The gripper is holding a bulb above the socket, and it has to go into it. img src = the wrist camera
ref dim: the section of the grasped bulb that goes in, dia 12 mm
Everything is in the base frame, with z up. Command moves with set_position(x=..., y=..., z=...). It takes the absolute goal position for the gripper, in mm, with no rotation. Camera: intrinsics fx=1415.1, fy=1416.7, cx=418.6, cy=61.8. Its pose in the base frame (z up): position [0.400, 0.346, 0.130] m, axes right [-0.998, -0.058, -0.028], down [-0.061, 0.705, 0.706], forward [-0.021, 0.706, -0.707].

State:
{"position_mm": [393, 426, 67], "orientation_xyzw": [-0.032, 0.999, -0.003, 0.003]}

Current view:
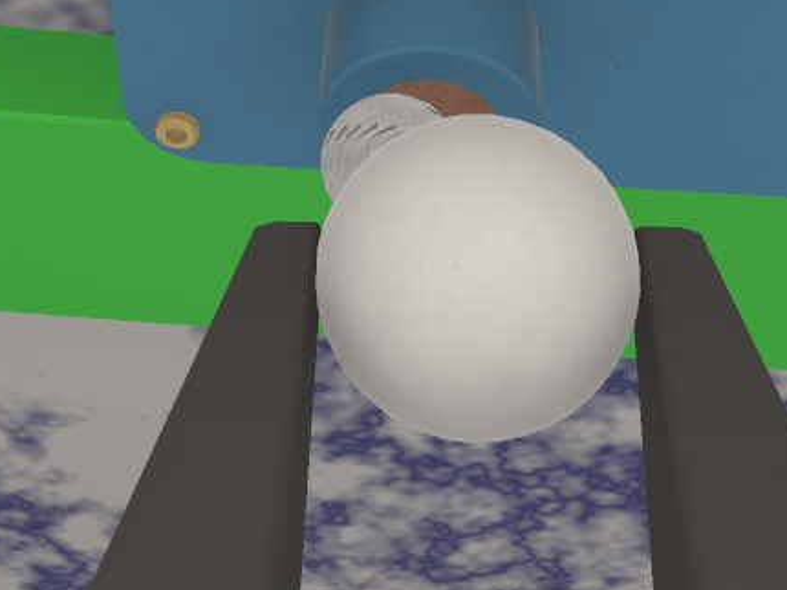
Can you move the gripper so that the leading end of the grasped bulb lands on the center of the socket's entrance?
set_position(x=389, y=428, z=61)

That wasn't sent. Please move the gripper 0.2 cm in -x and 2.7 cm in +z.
set_position(x=391, y=426, z=94)
